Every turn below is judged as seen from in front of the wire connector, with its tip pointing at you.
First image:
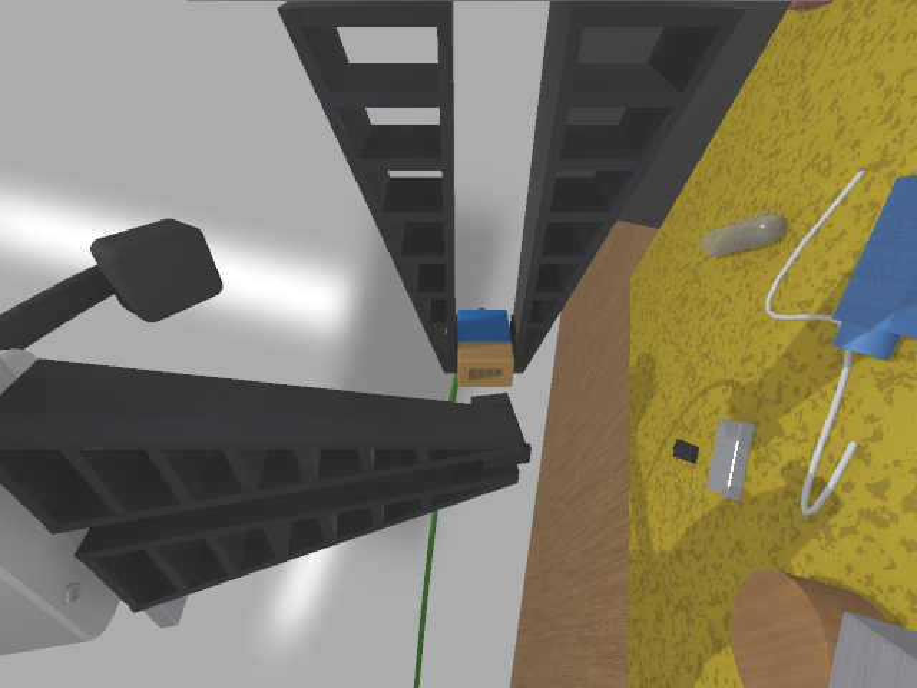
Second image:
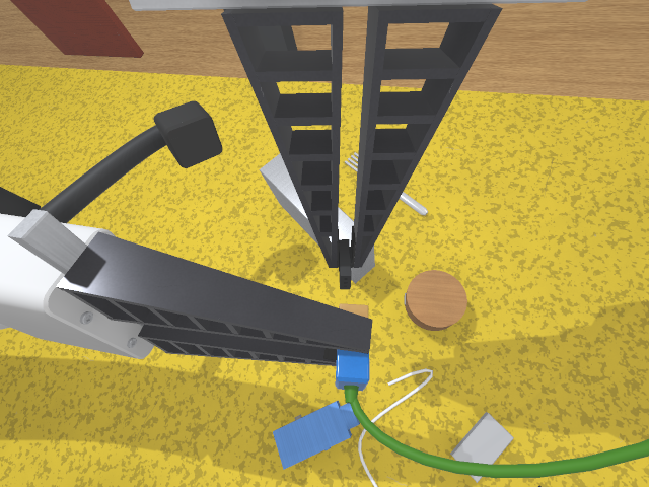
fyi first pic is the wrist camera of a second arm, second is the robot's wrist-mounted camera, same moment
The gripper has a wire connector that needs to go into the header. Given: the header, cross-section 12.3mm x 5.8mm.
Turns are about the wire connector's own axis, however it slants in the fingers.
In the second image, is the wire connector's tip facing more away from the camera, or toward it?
toward
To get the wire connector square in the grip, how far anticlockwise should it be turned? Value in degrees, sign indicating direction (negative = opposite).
0
